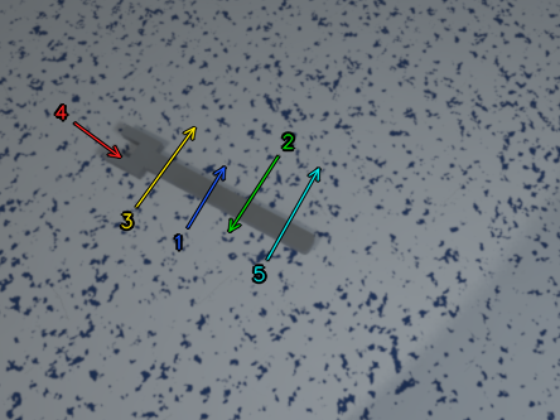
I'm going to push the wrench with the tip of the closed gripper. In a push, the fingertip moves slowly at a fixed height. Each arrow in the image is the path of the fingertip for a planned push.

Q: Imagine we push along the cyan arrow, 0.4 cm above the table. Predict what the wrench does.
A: It slides, and turns counterclockwise by about 35° (seen from above).
